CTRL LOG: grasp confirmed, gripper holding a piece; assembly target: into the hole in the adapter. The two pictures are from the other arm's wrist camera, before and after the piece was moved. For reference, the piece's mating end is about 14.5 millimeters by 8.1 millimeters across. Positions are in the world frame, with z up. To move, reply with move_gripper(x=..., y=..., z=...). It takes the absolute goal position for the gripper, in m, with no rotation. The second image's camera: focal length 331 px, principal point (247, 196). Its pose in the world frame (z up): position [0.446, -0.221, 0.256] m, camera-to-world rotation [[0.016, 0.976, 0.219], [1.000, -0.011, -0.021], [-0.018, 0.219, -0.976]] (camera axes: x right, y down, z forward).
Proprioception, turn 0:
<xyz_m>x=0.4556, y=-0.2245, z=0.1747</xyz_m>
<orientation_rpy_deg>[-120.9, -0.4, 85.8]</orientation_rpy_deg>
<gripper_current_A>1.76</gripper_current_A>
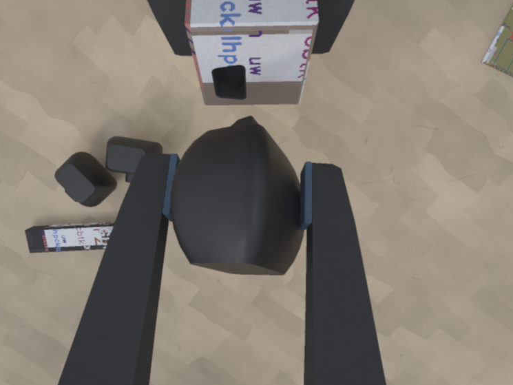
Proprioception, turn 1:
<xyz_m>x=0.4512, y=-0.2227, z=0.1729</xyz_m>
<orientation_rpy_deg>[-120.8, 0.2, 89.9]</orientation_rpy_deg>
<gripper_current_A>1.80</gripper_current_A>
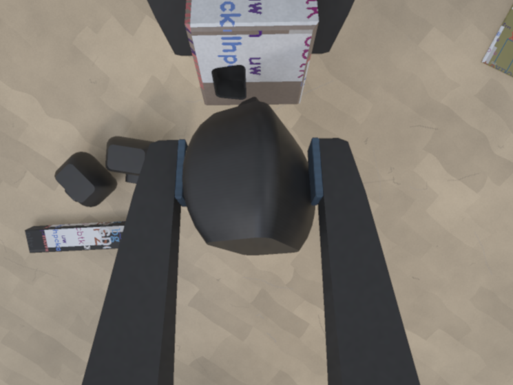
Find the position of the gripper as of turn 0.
x=0.4556, y=-0.2245, z=0.1747
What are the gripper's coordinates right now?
x=0.4512, y=-0.2227, z=0.1729
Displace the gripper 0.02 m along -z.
move_gripper(x=0.4512, y=-0.2227, z=0.1529)
